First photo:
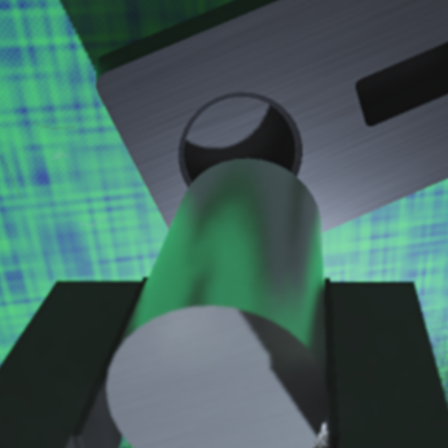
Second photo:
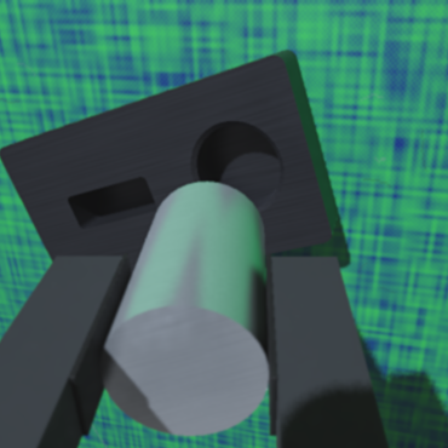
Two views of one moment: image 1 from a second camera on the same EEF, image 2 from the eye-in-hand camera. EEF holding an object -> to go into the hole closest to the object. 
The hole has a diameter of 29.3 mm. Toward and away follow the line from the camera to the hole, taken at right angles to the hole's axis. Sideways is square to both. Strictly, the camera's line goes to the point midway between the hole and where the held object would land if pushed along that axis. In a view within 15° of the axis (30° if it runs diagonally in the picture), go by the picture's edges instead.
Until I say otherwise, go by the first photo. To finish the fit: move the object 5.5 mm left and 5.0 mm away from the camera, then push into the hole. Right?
No. That move goes the wrong way. Tilt the object's tail end 13 degrees right and 8 degrees away from the camera, pivoting on its tip. Shift the object 5.5 mm right and 5.0 mm away from the camera. Then guide it straight in.
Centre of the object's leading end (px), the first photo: x=249, y=229
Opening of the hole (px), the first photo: x=241, y=156
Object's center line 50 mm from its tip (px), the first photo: x=222, y=375
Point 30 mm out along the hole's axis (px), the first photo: x=265, y=202
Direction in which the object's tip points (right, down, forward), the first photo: [-0.01, -0.52, 0.85]
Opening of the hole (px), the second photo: x=236, y=170
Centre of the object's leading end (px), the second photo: x=208, y=235
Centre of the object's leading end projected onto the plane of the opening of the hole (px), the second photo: x=256, y=180
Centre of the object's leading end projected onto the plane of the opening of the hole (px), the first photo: x=214, y=148
